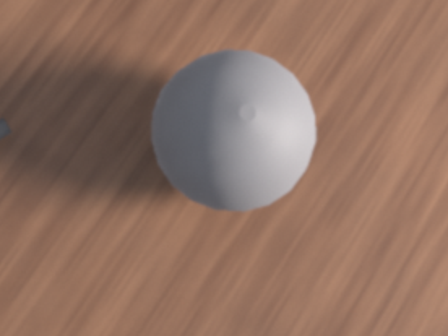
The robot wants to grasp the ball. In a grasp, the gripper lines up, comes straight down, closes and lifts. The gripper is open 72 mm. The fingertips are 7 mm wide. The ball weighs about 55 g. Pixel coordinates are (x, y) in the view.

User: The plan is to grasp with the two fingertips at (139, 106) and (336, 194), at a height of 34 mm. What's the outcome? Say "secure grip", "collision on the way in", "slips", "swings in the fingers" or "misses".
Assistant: secure grip
